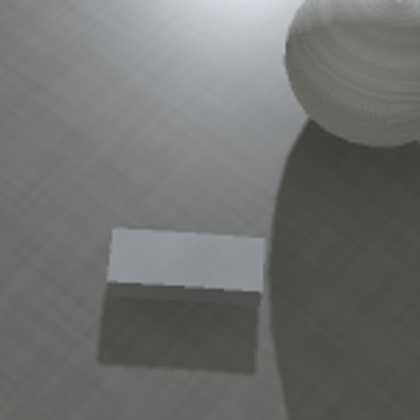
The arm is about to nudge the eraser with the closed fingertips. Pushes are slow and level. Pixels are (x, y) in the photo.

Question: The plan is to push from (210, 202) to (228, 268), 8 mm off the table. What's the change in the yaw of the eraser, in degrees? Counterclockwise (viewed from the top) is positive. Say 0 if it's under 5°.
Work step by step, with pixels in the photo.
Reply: In the photo, it goes mostly down.
The center of mass is at (186, 266).
The push's line passes right of the center of mass.
Pushing down, right of the center of mass, turns it clockwise.
Answer: -34
